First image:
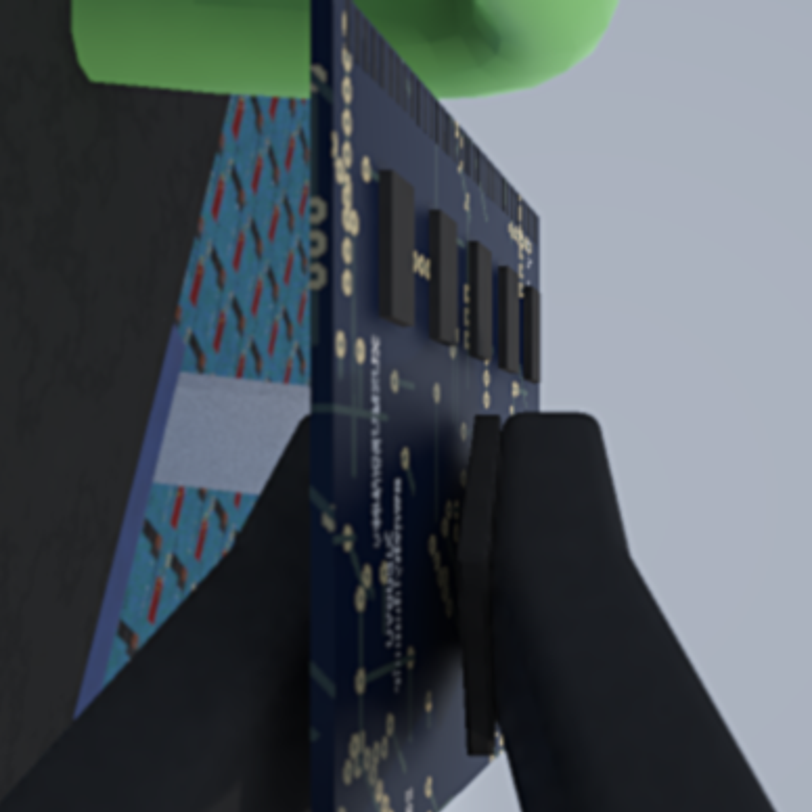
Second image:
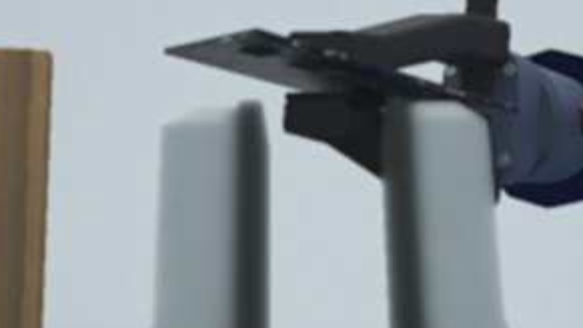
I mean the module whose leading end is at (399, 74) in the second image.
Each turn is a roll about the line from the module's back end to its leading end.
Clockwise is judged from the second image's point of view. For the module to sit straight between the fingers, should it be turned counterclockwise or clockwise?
Counterclockwise
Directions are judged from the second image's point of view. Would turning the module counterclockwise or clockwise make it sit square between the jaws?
Counterclockwise
